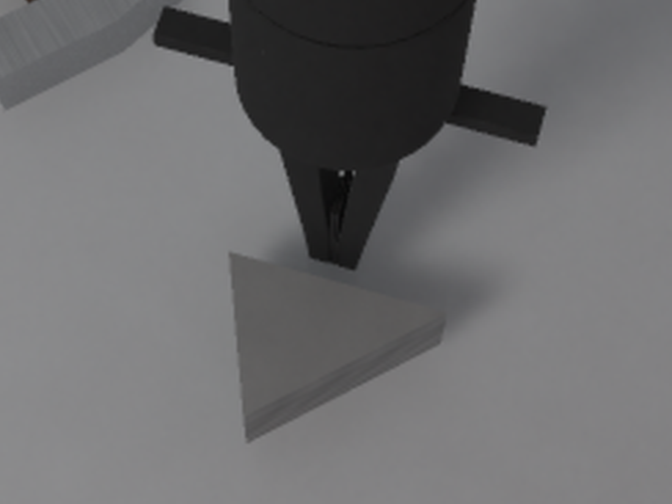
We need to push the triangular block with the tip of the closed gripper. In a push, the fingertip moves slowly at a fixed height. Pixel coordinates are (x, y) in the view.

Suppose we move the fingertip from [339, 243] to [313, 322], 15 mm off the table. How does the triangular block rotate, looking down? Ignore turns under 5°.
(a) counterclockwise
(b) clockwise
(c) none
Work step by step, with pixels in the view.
In the view, it goes mostly down.
The center of mass is at [306, 341].
The push's line passes through the center of mass.
Pushing down, through the center of mass, slides it with almost no turn.
Answer: c
